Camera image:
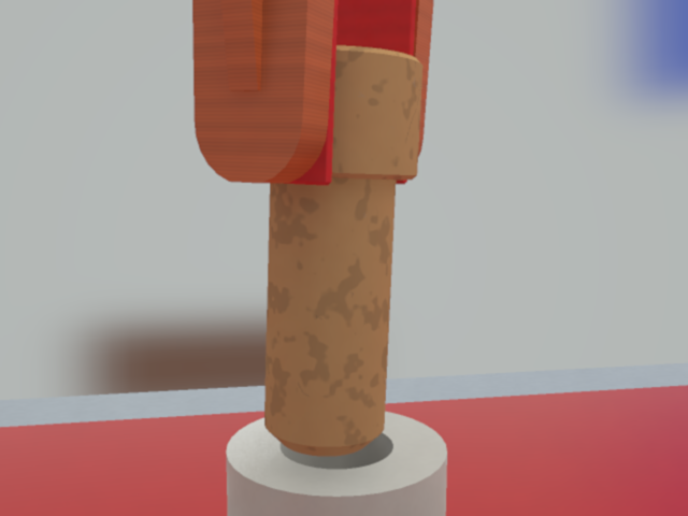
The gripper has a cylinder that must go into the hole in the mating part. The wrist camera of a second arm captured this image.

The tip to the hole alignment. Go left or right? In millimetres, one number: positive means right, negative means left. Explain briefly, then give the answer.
Tip at (323, 438), hole at (336, 444)
Gap along the axis ≈ 3.1 mm
Pushed straight in, it lands at (323, 464)
Its miss has a component of 12.7 px left
Scale that way ≈ 8.49 px/mm
Offset = 12.7 / 8.49 = 1.5 mm
So: 1.5
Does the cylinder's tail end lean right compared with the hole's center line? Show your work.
Tip at (323, 438)
30 mm back along its center line: (333, 171)
If it were straight, that would be at (323, 170)
The difference has a component of 10.1 px right
At about 9.32 px/mm, that's 10.1 / 9.32 = 1.1 mm
Its tail end leans asin(1.1 / 30) = 2° that way, so its tip points left
So: yes
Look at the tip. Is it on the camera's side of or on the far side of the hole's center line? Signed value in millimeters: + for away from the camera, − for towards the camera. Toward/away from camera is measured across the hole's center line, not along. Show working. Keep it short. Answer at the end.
Tip at (323, 438), hole at (336, 444)
Gap along the axis ≈ 3.1 mm
Pushed straight in, it lands at (323, 464)
Its miss has a component of 20.2 px towards the camera
Scale that way ≈ 3.53 px/mm
Offset = 20.2 / 3.53 = 5.7 mm
So: -5.7
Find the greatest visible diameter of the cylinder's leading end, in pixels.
87
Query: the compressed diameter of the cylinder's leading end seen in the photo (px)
34
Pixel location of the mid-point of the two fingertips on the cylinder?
(323, 182)
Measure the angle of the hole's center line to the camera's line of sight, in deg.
67
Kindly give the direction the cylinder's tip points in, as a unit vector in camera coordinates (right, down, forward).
[-0.04, 0.99, 0.13]
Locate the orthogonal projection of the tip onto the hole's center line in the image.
(336, 419)
